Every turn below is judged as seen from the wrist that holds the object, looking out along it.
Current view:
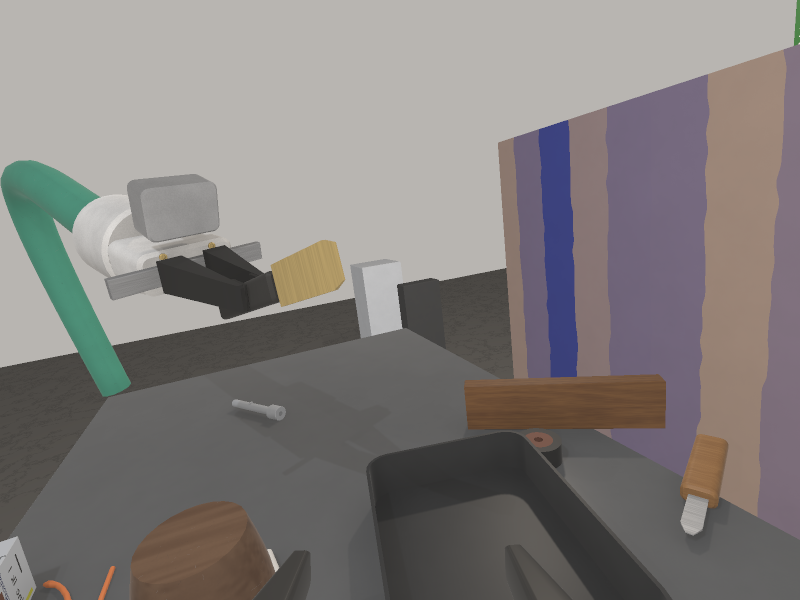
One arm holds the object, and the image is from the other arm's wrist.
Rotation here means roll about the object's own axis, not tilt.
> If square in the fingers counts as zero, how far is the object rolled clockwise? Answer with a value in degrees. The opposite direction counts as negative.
-8
